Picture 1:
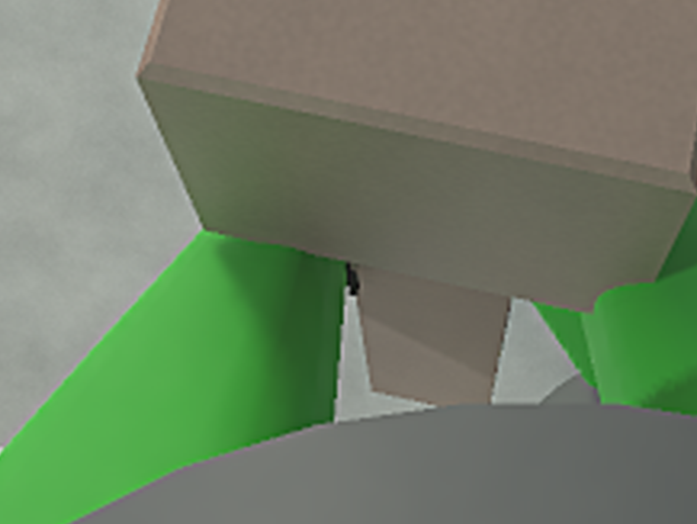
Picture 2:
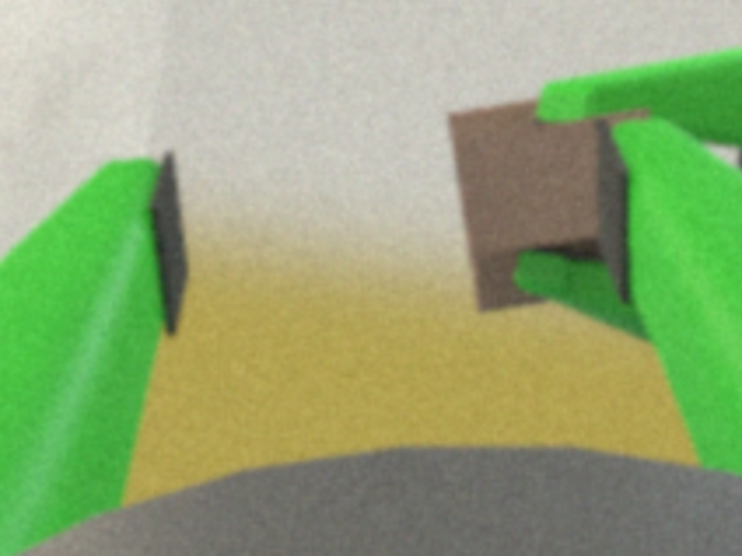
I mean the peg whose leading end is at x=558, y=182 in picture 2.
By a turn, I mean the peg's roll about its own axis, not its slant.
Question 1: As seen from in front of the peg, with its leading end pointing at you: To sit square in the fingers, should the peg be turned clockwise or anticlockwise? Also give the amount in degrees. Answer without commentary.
16 degrees clockwise
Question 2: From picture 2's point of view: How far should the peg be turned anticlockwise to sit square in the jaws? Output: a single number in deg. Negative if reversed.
-16
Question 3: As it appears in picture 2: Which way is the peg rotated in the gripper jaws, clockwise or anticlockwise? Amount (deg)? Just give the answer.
16 degrees anticlockwise
